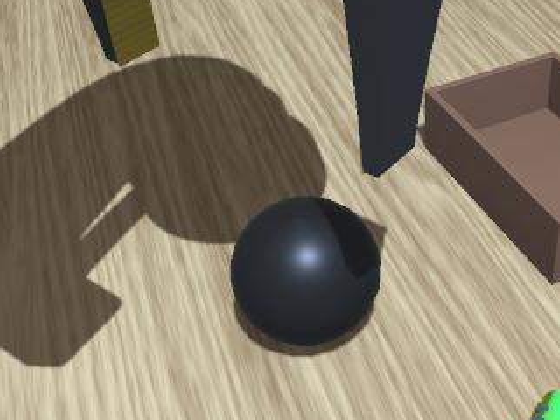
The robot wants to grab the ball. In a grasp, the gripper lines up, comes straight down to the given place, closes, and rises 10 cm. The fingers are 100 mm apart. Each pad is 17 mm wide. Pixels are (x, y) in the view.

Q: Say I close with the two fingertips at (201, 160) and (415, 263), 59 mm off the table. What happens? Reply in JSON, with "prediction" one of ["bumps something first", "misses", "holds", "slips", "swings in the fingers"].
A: {"prediction": "misses"}
